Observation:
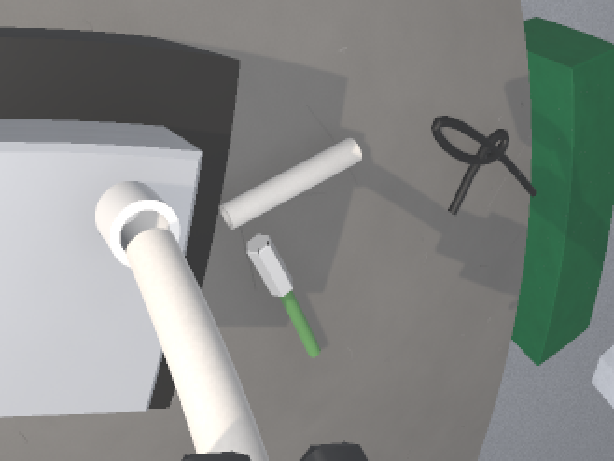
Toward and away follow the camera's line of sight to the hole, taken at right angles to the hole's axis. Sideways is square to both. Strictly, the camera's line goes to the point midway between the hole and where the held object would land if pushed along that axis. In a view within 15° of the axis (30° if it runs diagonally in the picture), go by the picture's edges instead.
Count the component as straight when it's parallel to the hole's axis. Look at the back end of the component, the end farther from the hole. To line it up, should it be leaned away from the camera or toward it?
Toward it
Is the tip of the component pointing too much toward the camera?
Yes
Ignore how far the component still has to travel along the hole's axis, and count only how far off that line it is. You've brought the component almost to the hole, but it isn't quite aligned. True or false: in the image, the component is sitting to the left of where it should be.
True
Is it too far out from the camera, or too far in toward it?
Too far out from the camera, 0.8 mm.
